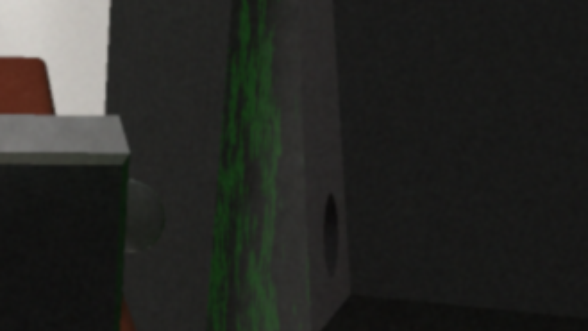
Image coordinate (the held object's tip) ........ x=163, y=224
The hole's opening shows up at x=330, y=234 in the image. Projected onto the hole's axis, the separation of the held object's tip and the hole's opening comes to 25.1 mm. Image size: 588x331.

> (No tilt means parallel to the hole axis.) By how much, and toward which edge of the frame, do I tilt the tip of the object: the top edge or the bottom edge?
9° toward the top edge
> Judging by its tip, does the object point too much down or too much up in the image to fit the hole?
down
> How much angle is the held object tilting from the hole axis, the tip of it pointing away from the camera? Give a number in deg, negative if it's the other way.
9
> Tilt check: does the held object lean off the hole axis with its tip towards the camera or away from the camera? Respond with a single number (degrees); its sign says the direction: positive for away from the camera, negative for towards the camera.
9
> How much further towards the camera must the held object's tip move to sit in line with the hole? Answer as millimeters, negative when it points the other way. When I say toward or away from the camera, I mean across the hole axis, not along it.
7.3
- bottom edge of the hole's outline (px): x=330, y=277
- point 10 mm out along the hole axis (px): x=263, y=228
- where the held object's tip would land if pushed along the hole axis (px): x=322, y=239
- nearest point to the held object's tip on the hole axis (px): x=164, y=219
